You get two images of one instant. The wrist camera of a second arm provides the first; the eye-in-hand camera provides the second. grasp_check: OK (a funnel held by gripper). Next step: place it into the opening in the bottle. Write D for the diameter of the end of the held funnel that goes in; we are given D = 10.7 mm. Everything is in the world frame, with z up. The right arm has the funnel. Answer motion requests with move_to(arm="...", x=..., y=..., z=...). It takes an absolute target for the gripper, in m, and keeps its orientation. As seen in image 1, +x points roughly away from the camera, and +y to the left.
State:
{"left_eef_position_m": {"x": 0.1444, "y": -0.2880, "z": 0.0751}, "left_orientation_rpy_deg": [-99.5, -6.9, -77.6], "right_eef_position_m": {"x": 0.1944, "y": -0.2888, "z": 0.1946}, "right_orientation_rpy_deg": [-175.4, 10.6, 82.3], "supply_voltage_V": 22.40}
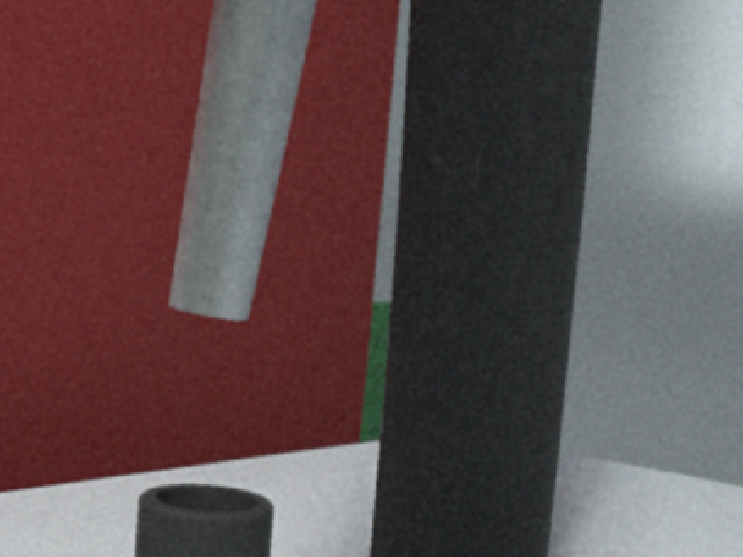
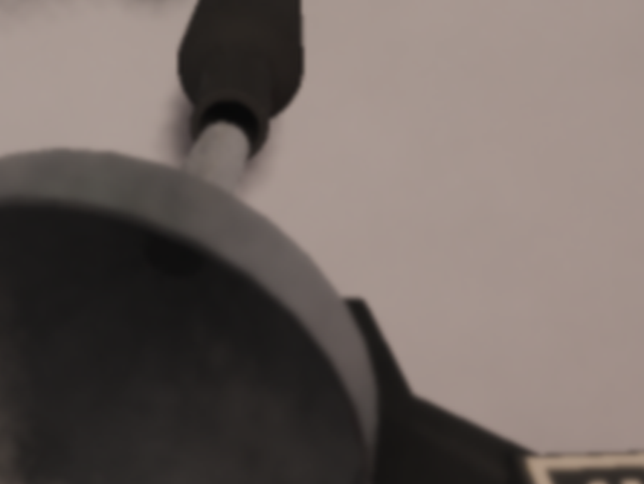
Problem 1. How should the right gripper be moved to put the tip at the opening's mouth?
move_to(arm="right", x=0.1993, y=-0.2896, z=0.1731)

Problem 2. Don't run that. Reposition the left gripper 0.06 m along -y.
move_to(arm="left", x=0.1444, y=-0.3480, z=0.0751)
